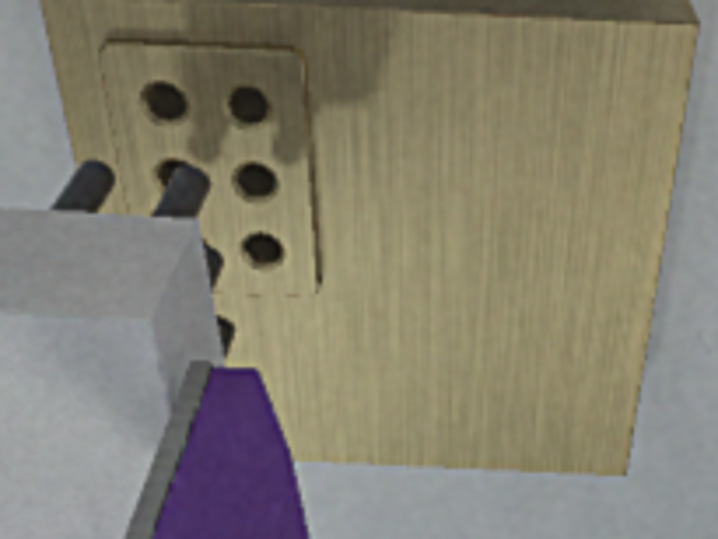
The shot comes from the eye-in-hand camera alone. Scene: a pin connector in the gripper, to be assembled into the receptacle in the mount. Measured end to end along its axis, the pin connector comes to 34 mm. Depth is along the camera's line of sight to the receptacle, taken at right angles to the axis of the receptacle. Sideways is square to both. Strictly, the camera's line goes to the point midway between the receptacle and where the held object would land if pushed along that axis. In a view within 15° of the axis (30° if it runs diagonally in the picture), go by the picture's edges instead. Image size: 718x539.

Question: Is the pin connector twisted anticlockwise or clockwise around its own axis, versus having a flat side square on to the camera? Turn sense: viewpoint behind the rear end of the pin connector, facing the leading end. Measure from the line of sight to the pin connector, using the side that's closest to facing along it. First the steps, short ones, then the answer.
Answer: Across its leading end, its midline runs from (104, 252) to (218, 259)
Square to the camera, that would run from (106, 229) to (215, 282)
So it's rolled about 30° anticlockwise
=> Anticlockwise
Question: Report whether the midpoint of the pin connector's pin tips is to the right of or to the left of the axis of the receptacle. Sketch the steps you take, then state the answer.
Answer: Leading end at (161, 256), receptacle at (215, 181)
Gap along the axis ≈ 23.3 mm
Pushed straight in, it lands at (205, 176)
Its miss has a component of 11.2 px to the left
Scale that way ≈ 6.93 px/mm
Offset = 11.2 / 6.93 = 1.6 mm
=> Left
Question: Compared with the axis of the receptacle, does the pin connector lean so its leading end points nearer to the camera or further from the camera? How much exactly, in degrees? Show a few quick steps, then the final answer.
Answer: Leading end at (161, 256)
30 mm back along its center line: (80, 417)
If it were straight, that would be at (83, 399)
The difference has a component of 19.4 px further from the camera
At about 6.65 px/mm, that's 19.4 / 6.65 = 2.9 mm
Its rear end leans asin(2.9 / 30) = 6° that way, so its leading end points nearer to the camera
=> 6 degrees nearer
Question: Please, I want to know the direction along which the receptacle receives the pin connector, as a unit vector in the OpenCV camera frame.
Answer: [0.03, -0.58, 0.81]
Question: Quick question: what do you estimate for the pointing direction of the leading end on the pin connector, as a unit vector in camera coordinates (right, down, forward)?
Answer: [0.07, -0.66, 0.75]
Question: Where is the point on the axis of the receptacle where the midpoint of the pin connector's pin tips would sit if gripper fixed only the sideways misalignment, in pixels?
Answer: (173, 261)
